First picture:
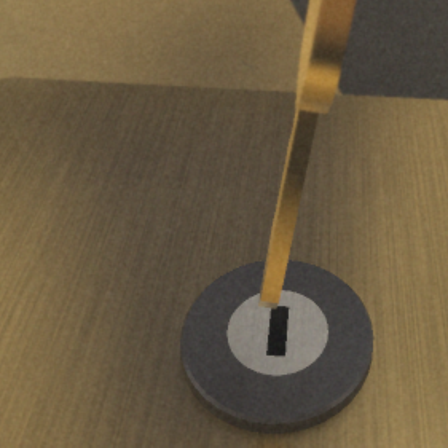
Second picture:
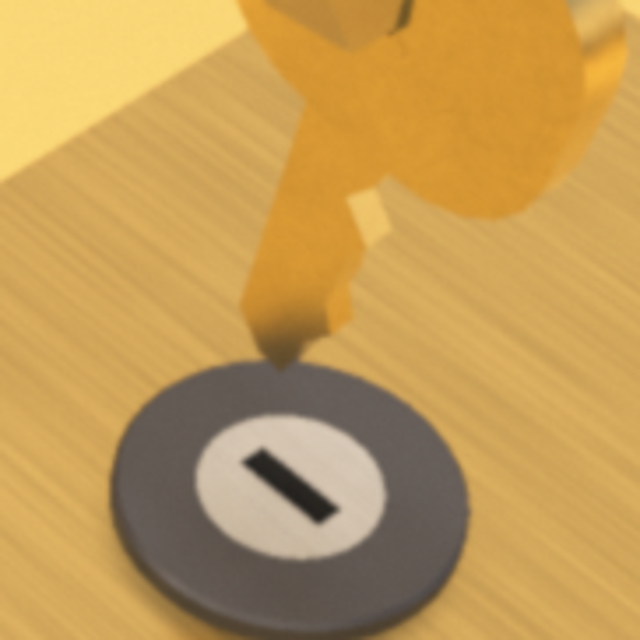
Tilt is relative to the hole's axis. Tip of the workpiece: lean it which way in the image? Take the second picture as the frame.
Right
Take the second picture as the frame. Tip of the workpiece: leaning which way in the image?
Left
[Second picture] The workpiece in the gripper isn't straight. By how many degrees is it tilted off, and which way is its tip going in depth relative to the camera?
12°, tip away from the camera
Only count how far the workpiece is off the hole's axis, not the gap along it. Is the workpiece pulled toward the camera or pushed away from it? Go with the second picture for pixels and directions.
pushed
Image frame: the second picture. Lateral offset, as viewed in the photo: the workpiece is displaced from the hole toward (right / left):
Left
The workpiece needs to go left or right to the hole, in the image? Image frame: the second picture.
Right
